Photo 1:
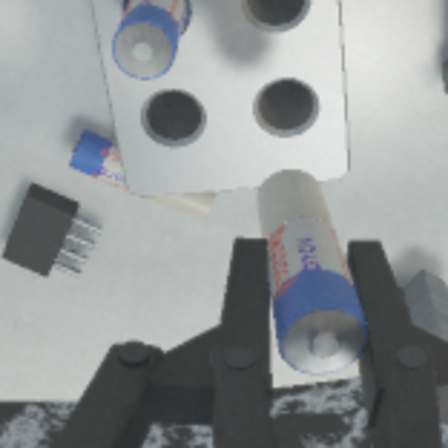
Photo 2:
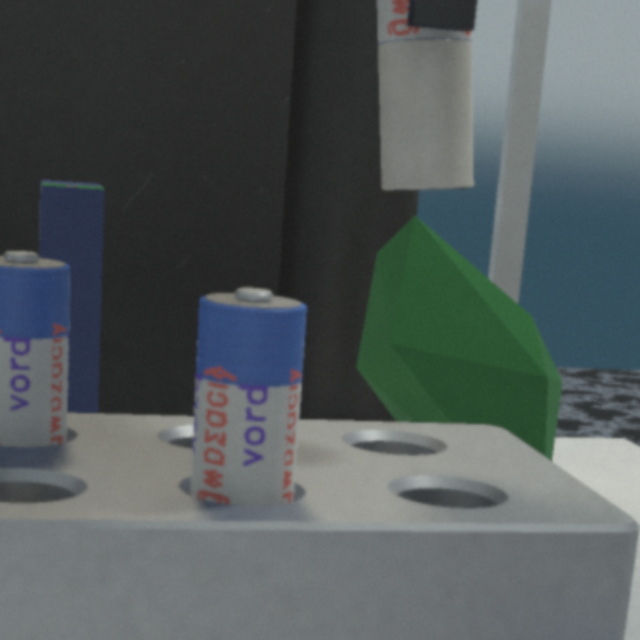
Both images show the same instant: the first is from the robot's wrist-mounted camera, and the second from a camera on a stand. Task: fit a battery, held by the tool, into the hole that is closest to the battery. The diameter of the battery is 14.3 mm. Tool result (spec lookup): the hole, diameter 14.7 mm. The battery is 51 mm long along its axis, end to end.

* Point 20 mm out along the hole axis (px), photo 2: (405, 321)
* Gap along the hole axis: 0.0409 m
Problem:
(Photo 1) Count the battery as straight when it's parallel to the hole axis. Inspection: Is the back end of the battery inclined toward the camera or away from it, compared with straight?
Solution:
The back end is inclined 5.5° toward the camera.
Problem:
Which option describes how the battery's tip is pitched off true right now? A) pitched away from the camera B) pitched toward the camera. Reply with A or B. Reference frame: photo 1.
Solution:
A
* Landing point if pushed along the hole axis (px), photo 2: (404, 444)
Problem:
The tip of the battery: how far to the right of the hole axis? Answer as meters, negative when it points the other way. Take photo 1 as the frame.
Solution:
-0.0015
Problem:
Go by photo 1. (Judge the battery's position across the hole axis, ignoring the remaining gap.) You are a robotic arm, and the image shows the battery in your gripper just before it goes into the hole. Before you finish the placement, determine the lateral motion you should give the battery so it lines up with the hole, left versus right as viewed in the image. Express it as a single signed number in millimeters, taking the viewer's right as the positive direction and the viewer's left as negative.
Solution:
+1.5 mm
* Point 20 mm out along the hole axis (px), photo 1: (290, 145)
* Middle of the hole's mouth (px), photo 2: (394, 442)
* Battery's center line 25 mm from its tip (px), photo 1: (304, 259)
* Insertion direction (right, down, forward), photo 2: [-0.08, 0.96, 0.27]
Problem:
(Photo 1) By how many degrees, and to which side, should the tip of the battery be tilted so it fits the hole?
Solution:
3.9° to the right
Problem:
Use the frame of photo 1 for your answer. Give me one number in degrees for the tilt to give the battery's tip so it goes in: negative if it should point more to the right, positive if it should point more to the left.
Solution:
-3.9°
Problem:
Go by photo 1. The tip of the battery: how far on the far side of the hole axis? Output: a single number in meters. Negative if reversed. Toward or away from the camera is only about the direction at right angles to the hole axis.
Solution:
+0.0012
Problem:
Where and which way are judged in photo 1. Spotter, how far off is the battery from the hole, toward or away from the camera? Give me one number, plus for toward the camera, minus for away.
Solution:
-1.2 mm
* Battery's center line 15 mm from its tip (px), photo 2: (425, 89)
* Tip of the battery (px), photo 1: (289, 198)
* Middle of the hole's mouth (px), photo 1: (286, 108)
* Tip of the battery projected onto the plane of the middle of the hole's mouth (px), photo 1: (281, 112)
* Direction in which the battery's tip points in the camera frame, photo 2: [0.03, 0.97, 0.23]
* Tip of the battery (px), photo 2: (427, 189)
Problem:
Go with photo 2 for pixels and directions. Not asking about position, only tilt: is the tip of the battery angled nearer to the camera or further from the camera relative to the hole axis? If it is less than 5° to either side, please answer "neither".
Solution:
neither
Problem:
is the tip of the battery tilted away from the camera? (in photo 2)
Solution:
no
